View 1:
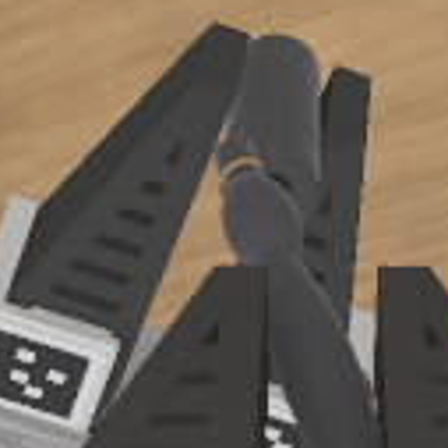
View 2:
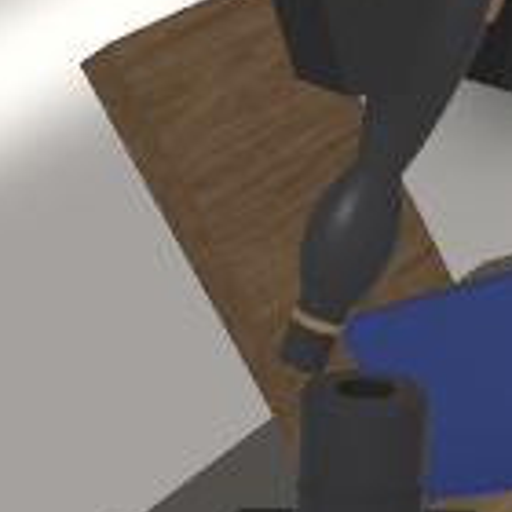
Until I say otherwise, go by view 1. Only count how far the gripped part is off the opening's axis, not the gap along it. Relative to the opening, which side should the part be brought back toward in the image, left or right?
Right
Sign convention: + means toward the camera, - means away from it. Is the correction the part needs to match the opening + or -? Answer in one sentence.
The correction is -.
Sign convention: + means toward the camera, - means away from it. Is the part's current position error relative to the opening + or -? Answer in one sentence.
The error is +.
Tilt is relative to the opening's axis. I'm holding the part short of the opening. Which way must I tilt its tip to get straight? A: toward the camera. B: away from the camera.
B
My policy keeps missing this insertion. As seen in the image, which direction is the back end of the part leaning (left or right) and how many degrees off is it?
Right, 18 degrees
